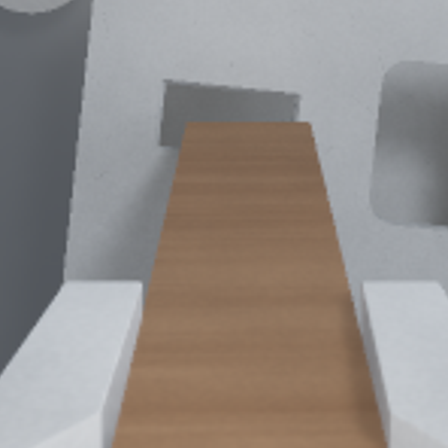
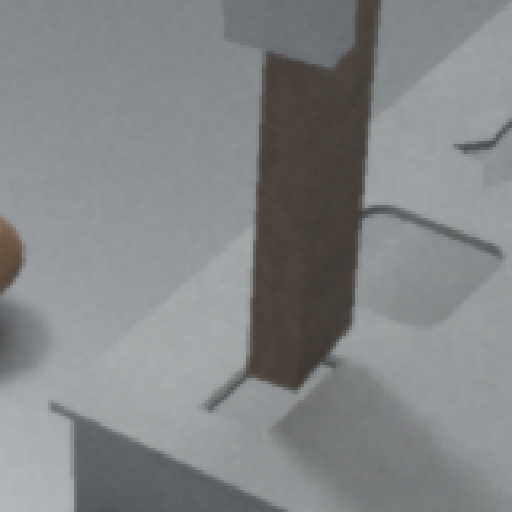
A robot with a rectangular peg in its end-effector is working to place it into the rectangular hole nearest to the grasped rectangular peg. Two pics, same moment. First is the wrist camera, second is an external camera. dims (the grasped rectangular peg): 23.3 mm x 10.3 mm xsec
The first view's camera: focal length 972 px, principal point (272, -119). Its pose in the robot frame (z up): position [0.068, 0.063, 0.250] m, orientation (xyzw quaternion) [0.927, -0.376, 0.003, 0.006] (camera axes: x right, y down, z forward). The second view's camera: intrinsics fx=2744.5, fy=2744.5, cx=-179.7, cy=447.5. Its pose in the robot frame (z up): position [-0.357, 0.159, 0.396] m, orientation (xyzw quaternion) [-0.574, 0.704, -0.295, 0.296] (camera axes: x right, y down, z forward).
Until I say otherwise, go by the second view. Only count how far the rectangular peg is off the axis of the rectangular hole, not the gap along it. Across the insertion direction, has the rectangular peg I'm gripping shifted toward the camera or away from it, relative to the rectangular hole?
It has shifted away from the camera.
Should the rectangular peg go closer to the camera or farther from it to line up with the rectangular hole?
Closer
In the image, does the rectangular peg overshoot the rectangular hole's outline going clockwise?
No.
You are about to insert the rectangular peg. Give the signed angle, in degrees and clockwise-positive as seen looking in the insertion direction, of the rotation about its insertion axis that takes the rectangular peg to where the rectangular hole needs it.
+6.3°
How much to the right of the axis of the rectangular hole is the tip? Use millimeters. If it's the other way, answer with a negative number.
4.8
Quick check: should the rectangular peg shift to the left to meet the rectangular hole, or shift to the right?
It should shift to the left.
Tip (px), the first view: (248, 149)
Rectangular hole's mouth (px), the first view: (226, 123)
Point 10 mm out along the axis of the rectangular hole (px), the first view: (224, 137)
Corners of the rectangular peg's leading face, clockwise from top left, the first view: (186, 122), (310, 121), (310, 176), (186, 177)
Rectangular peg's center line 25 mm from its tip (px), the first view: (248, 195)
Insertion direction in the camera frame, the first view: [-0.01, -0.01, 1.00]
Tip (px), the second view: (299, 350)
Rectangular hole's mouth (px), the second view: (272, 383)
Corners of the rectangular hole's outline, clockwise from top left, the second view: (206, 406), (282, 336), (338, 360), (262, 431)
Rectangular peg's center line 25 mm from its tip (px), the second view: (307, 243)
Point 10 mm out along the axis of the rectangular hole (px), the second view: (274, 342)
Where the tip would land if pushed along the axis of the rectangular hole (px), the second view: (298, 375)
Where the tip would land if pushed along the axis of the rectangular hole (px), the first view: (249, 140)
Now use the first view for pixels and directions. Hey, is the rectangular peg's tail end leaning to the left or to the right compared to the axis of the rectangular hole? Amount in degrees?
Right, 0.9 degrees
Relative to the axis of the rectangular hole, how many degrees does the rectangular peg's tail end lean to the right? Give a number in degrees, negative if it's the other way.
0.9
